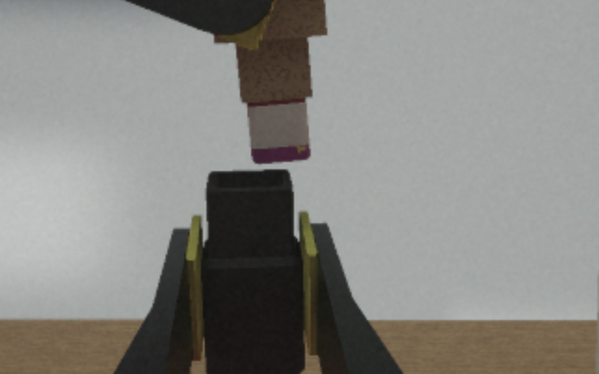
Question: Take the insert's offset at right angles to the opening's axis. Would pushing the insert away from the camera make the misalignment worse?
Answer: Yes
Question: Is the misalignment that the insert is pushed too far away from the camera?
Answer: Yes
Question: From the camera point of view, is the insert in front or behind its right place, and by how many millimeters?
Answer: Behind, 8.3 mm
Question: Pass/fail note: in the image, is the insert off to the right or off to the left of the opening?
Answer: Off to the right
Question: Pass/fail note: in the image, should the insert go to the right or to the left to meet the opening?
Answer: To the left
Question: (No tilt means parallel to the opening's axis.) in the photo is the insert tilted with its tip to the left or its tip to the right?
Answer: right
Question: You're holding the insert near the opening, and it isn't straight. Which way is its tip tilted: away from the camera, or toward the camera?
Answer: toward
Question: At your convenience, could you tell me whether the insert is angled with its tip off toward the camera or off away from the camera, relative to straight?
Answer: Toward
